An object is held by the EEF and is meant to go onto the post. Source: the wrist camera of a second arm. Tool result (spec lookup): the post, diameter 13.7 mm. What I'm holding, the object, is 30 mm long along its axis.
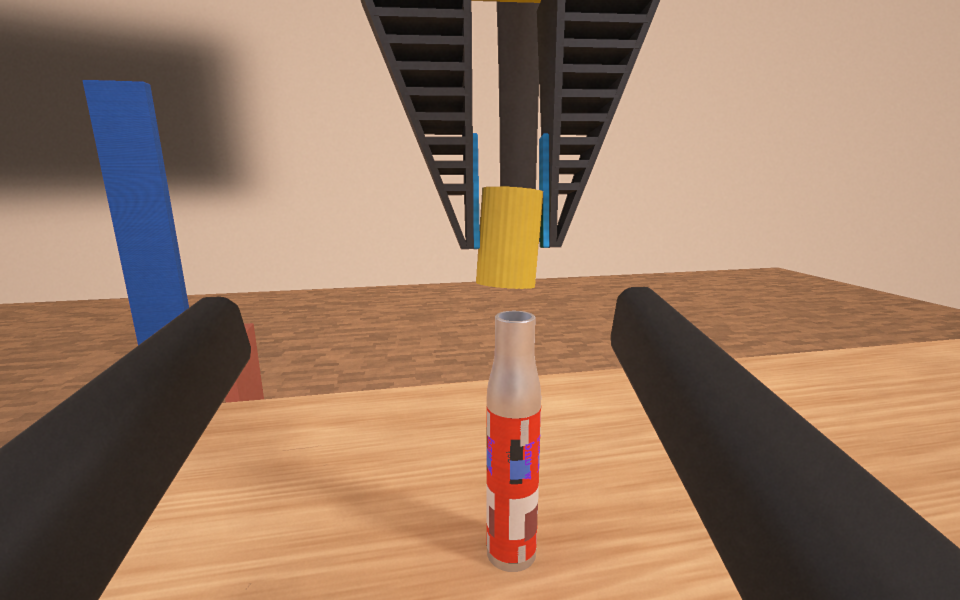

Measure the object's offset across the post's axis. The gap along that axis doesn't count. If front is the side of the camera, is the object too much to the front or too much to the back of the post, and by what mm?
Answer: Too much to the front, 4.0 mm.
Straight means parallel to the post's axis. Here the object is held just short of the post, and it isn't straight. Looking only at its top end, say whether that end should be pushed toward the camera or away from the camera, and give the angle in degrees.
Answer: Toward the camera, 7°
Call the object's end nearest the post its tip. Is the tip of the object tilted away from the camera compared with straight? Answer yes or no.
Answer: no
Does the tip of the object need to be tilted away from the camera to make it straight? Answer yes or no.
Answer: yes
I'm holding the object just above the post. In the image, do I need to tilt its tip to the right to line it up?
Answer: Yes
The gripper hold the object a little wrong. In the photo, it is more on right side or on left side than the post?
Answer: Left side
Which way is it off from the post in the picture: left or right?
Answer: Left
